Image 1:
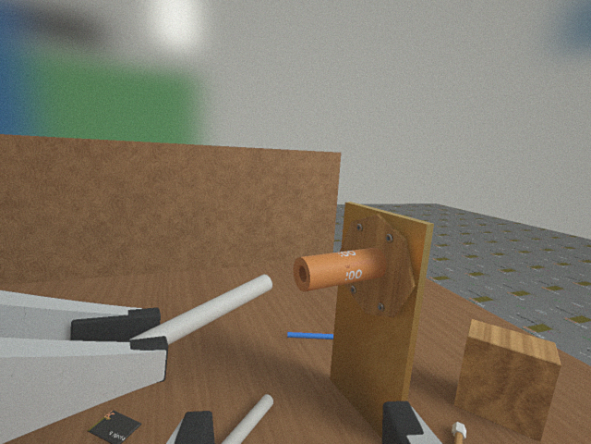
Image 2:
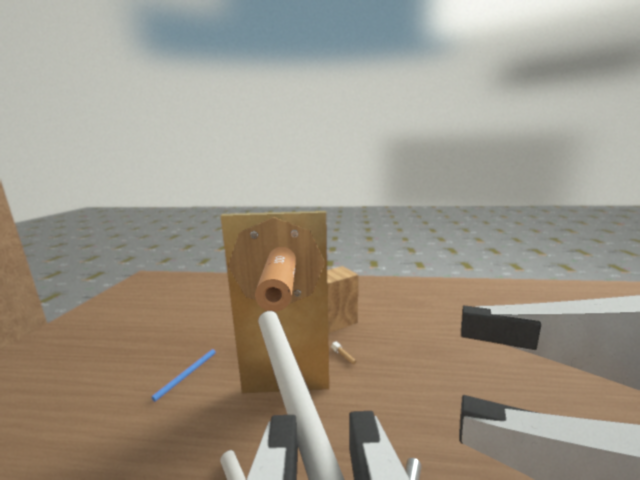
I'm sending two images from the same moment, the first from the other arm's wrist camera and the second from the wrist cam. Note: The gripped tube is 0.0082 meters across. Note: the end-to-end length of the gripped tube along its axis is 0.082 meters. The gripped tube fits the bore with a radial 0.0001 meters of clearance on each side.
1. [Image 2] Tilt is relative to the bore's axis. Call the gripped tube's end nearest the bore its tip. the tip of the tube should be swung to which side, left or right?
right

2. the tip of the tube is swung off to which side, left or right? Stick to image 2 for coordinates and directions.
left

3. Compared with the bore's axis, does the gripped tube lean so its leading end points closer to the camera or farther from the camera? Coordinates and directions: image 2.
Closer

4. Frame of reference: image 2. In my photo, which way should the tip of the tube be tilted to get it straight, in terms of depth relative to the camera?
Away from the camera

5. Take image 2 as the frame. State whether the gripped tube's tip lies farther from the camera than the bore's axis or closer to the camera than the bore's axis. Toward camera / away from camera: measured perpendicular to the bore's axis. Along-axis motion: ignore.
Farther

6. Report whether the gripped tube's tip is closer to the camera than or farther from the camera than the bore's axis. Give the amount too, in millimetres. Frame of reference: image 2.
Farther, 1.3 mm
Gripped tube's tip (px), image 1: (266, 282)
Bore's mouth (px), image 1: (301, 274)
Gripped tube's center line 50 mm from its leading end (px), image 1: (170, 331)
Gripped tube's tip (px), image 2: (267, 319)
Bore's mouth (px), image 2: (273, 295)
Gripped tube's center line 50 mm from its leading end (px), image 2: (305, 421)
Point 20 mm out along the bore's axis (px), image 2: (268, 317)
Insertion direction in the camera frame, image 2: [-0.04, -0.29, 0.96]
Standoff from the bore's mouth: 19.5 mm
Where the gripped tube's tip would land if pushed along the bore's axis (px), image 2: (273, 298)
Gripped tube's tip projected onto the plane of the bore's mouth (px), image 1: (301, 276)

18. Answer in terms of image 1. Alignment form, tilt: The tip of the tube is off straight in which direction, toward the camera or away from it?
The tip is off straight by 15° away from the camera.
